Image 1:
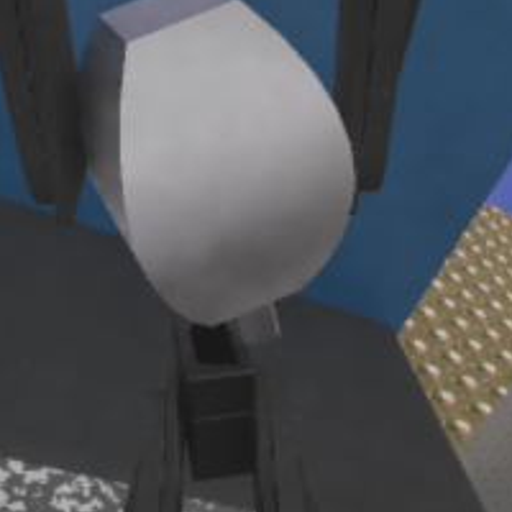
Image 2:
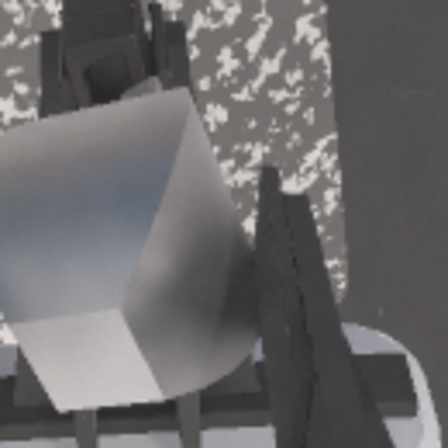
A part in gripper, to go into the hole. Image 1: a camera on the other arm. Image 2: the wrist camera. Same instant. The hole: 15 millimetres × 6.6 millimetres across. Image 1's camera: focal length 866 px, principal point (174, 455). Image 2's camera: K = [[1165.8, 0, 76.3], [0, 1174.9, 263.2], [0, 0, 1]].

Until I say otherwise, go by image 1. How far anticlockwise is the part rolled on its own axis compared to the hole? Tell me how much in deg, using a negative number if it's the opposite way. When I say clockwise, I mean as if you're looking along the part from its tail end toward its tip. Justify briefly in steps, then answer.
Across its tip, its midline runs from (231, 330) to (264, 316)
Matched to the hole, that would run from (231, 328) to (265, 317)
So it's rolled about 9° anticlockwise
=> 9
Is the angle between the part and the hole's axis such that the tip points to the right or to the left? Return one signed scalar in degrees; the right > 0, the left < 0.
12
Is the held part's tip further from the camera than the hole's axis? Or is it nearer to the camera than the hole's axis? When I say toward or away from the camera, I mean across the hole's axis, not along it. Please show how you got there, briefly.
Image 1: tip at (248, 323), hole at (211, 340)
Image 2: tip at (154, 117), hole at (112, 97)
Let g be the gap along the axis, d the offset away from image 1's camera, and s the offset to the right in image 1
s ≈ 6.3 mm
In image 1 it looks 2.6 mm out along the axis: 0.82 g + 0.58 d - 0.01 s = 2.6
In image 2 it looks 3.3 mm out along the axis: 0.56 g - 0.83 d - 0.01 s = 3.3
Solving: g = 4.1 mm, d = -1.3 mm
=> Nearer
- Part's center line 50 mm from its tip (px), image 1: (166, 15)
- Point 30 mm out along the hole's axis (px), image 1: (205, 175)
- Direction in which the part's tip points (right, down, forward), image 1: [0.27, 0.70, 0.66]
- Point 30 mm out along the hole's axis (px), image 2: (117, 222)
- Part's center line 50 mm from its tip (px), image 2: (88, 356)
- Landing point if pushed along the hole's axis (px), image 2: (152, 101)
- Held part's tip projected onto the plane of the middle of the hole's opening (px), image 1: (248, 343)
